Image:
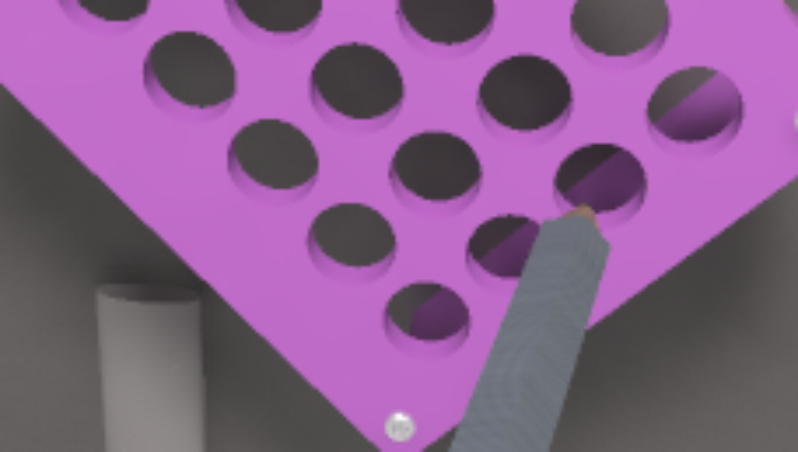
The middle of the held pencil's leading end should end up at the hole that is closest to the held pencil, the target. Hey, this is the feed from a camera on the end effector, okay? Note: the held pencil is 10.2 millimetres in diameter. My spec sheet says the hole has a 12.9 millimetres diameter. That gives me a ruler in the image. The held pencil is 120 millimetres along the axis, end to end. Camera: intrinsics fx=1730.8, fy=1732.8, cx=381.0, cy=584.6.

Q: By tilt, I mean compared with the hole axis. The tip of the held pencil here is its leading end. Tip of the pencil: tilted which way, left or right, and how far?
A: 7.3° to the right

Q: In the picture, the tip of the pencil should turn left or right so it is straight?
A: left

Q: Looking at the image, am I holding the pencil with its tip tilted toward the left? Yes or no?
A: No

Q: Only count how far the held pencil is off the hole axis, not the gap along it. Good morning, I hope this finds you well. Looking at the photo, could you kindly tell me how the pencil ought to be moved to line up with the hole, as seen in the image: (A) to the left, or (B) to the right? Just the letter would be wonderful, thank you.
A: B

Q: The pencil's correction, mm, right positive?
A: 1.8 mm

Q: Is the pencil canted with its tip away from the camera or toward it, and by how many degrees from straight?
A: Tip away from the camera, 4.9°

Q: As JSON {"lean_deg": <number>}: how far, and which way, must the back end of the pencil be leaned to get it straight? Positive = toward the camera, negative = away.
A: {"lean_deg": -4.9}

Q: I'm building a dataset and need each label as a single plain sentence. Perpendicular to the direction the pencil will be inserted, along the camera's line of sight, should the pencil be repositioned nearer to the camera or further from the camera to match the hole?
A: It should be repositioned further from the camera.

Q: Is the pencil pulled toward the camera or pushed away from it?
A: pulled

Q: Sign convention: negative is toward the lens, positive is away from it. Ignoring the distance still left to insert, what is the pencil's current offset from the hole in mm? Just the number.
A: -4.2
